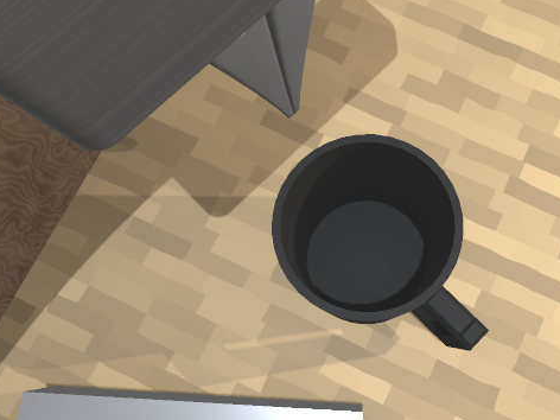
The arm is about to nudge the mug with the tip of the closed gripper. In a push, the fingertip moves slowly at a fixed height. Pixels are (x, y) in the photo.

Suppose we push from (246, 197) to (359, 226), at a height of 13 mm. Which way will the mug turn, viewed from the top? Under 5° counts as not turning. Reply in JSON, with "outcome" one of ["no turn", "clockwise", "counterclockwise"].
{"outcome": "clockwise"}
